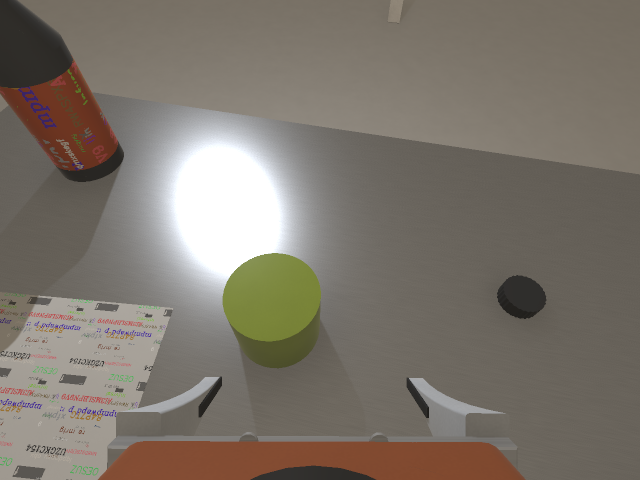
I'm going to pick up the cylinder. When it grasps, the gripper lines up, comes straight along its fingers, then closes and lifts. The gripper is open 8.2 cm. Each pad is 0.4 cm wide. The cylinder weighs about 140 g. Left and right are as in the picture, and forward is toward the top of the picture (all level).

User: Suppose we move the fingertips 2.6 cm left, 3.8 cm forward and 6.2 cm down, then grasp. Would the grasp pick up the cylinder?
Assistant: No.
